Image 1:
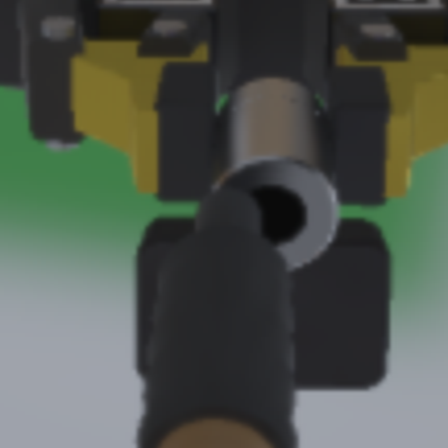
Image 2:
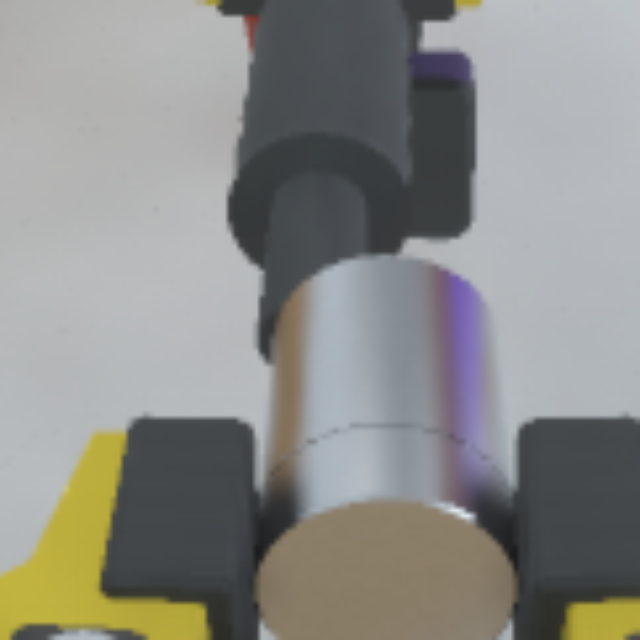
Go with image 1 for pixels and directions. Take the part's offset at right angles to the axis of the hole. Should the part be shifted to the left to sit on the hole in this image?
No
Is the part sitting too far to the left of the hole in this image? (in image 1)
Yes
